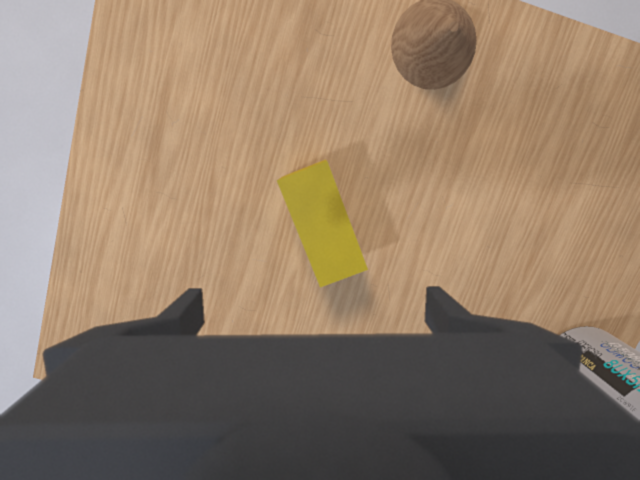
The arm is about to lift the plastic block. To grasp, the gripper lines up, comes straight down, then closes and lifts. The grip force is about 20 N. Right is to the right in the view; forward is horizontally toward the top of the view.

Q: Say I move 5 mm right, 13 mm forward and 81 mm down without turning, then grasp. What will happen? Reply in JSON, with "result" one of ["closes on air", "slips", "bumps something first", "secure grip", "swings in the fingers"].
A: {"result": "secure grip"}

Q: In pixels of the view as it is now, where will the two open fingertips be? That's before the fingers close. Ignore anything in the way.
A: (252, 226) and (394, 225)

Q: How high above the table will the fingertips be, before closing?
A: 28 mm
